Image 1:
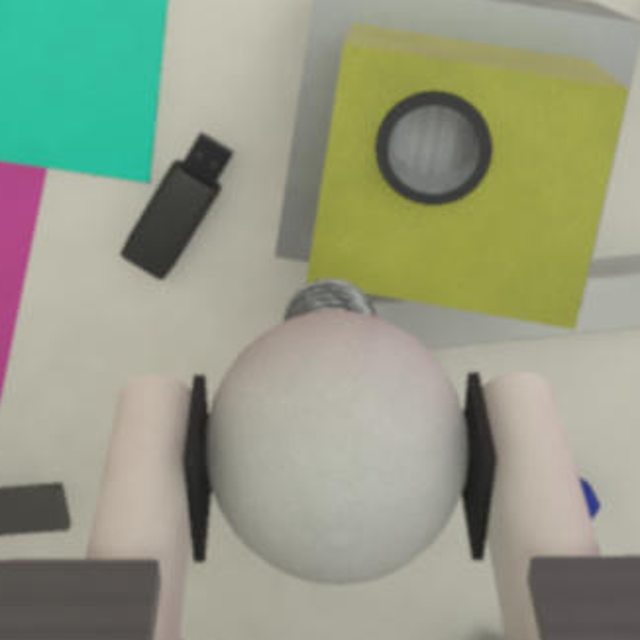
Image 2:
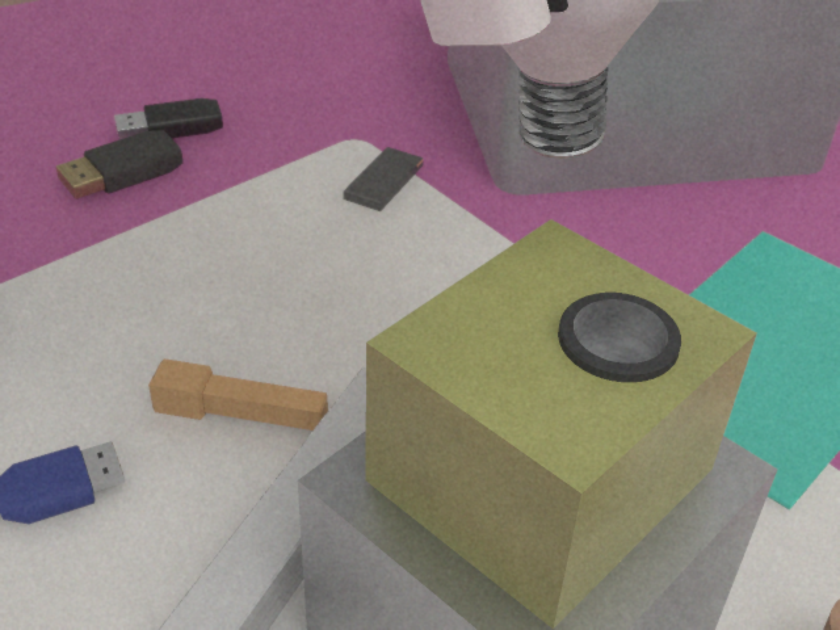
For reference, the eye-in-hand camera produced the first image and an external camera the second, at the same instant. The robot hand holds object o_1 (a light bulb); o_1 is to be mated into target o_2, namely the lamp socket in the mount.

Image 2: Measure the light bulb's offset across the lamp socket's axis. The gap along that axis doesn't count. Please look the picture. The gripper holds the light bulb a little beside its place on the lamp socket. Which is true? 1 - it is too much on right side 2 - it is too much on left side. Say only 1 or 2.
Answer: 2
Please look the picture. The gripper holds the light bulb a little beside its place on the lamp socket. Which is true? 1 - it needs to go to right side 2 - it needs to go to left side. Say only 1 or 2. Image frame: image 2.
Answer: 1
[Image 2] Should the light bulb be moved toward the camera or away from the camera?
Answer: toward the camera
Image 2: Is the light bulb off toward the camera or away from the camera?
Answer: away from the camera
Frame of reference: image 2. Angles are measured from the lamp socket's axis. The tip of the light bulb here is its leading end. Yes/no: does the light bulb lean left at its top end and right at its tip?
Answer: yes
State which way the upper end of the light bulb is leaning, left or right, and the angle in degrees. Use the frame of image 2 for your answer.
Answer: Left, 6 degrees
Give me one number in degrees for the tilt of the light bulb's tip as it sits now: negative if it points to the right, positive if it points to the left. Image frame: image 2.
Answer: -6°
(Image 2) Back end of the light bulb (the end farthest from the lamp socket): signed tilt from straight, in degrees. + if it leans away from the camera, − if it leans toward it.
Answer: -3°
